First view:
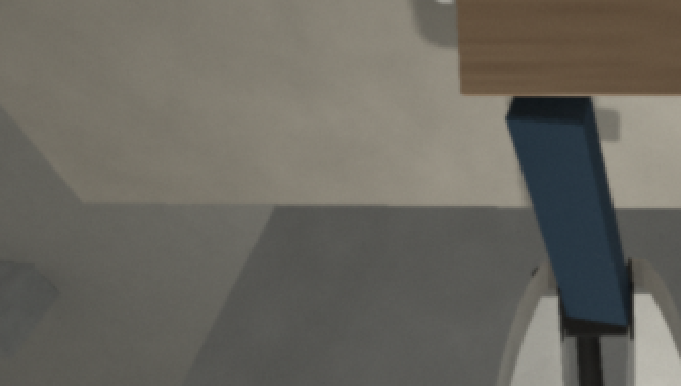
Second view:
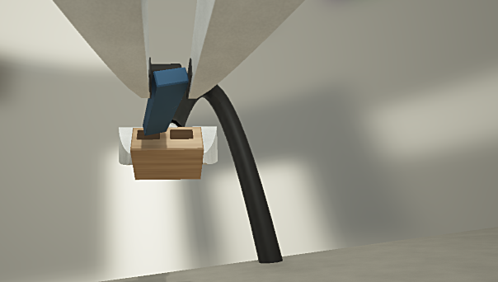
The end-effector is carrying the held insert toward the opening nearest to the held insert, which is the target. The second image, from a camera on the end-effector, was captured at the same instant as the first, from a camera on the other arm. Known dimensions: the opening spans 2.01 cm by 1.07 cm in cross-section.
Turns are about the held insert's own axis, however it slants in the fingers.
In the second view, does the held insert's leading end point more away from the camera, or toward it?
Away
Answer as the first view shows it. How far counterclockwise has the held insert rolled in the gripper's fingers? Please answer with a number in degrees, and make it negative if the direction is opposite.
-14
